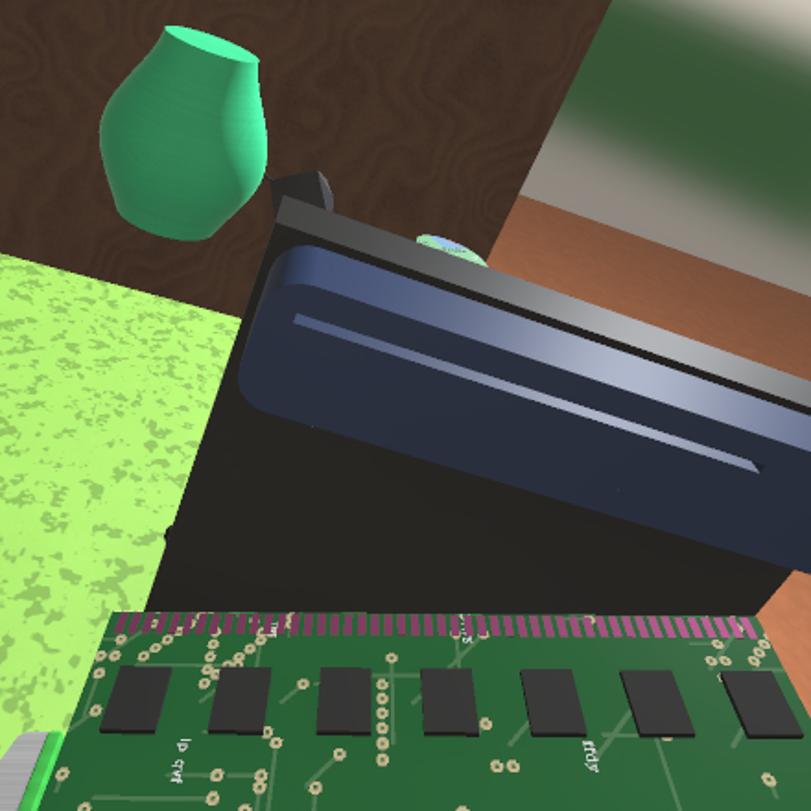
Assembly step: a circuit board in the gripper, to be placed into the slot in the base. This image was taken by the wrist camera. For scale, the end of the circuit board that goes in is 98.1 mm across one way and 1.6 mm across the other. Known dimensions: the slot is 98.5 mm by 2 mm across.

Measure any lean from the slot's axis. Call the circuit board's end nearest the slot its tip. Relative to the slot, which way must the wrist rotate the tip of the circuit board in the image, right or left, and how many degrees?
Left, 2 degrees
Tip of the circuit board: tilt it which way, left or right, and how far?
2° to the left
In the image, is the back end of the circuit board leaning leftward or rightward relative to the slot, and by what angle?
Leftward, 2°
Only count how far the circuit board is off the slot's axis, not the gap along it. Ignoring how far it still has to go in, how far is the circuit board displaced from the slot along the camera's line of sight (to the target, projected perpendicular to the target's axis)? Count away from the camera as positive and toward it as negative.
+8.7 mm
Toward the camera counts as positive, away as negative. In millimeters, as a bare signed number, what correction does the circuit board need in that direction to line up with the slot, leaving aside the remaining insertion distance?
8.7
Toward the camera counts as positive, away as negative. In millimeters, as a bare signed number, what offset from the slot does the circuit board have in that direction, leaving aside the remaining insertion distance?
-8.7
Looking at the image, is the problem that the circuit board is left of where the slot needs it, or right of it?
It's left of it.
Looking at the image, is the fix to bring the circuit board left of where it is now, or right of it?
The fix is to bring it right.
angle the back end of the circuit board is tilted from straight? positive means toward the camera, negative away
-2°
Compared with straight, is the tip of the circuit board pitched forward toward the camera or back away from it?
The tip is pitched forward toward the camera.
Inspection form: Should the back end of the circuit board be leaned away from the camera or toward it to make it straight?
The back end should be leaned 2° toward the camera.
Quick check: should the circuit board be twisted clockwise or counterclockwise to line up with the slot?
clockwise
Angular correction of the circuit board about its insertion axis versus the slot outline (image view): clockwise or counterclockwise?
clockwise
